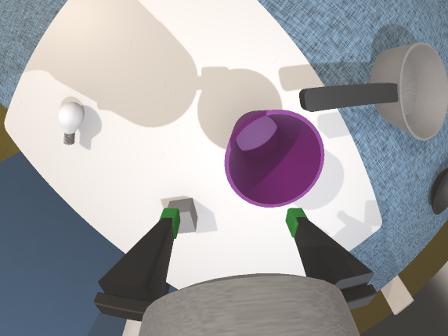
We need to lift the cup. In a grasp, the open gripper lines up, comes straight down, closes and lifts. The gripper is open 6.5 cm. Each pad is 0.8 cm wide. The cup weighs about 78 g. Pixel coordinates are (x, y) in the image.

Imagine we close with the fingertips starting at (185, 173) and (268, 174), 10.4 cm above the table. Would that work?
No
